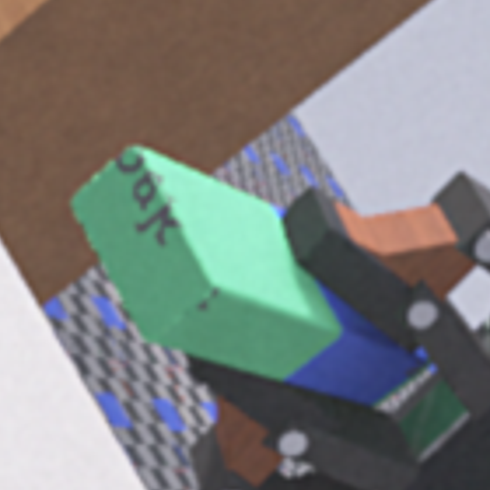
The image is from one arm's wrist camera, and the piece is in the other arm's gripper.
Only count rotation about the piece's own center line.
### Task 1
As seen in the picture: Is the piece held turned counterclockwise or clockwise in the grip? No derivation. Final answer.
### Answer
clockwise
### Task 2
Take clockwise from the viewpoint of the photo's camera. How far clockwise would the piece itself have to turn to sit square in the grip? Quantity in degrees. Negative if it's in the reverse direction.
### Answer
-9
